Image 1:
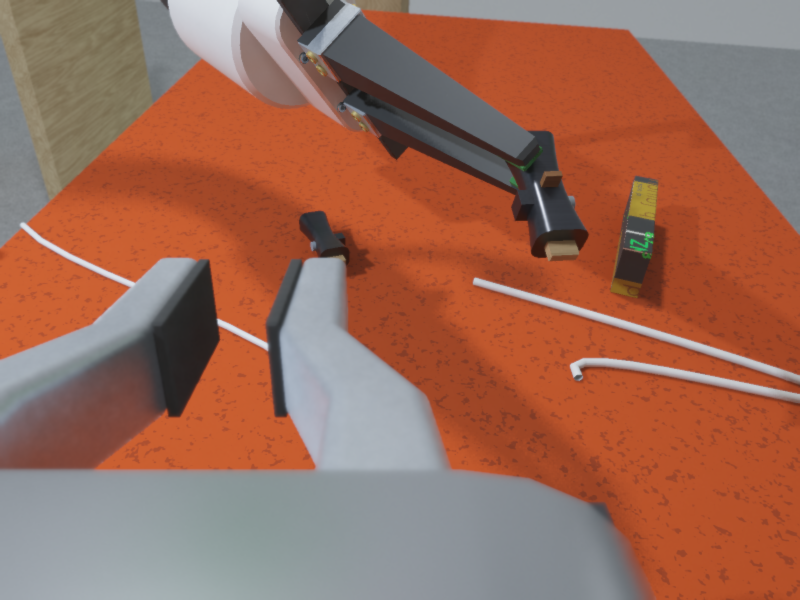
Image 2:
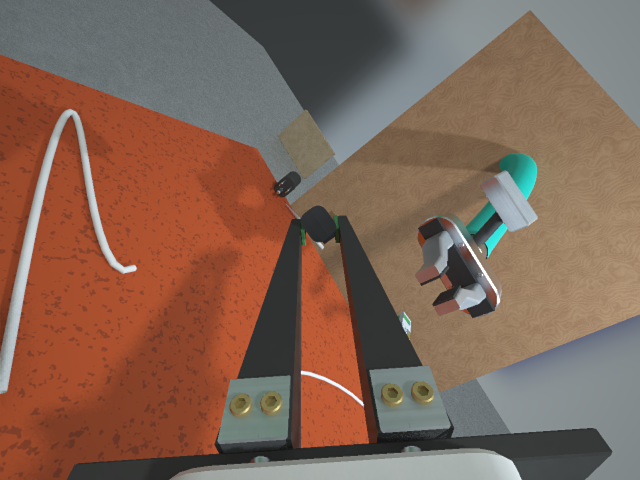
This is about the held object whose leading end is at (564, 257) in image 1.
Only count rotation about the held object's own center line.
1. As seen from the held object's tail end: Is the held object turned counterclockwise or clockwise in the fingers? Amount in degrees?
counterclockwise, 32°

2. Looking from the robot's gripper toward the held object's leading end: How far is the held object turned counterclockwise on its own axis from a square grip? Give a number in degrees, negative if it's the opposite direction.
32
